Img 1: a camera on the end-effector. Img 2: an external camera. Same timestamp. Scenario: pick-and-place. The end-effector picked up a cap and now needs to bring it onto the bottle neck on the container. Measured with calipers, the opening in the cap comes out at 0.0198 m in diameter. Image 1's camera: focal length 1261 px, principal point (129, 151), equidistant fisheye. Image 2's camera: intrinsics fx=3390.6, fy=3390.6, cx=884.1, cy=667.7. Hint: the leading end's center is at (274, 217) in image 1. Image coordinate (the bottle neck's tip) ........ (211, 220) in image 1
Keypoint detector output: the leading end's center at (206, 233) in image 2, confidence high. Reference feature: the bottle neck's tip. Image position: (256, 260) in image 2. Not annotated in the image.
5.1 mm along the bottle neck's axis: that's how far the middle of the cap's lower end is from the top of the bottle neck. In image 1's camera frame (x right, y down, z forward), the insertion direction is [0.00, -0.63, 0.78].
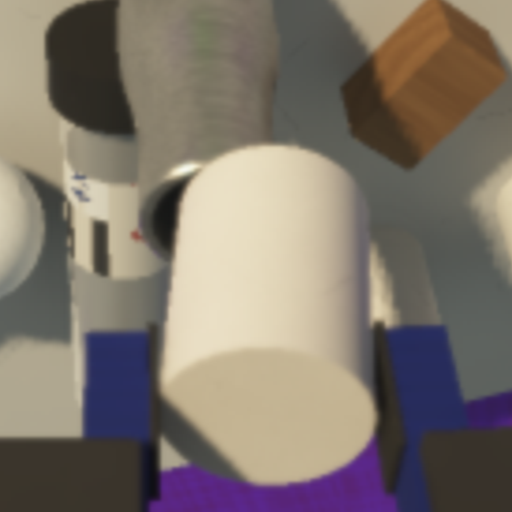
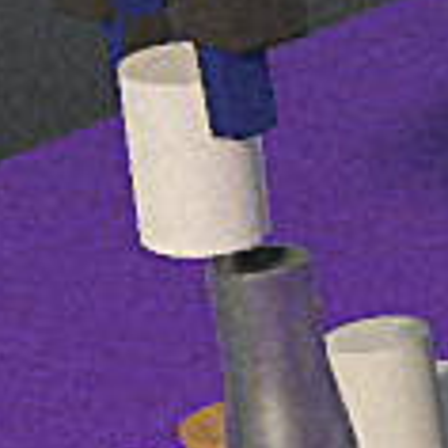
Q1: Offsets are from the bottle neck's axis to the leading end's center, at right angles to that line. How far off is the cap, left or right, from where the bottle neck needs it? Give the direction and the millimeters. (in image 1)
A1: 8 mm right
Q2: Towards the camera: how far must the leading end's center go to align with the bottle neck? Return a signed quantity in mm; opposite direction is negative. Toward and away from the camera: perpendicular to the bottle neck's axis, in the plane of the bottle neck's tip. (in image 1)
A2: -4
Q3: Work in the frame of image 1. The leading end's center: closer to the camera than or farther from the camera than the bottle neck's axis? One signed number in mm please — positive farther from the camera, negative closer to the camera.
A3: -4
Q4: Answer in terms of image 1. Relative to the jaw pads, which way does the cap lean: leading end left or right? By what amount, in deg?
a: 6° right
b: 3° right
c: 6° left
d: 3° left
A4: a
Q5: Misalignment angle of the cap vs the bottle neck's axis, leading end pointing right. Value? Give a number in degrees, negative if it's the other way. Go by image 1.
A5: 6
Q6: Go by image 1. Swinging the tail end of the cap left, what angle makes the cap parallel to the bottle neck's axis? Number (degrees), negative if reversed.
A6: -6
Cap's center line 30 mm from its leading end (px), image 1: (266, 406)
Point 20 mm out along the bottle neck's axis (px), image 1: (219, 335)
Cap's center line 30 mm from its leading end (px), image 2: (186, 73)
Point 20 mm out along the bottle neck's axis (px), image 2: (237, 152)
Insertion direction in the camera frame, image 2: [0.10, 0.90, 0.41]
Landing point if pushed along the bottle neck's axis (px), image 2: (211, 261)
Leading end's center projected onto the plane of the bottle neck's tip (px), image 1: (270, 190)
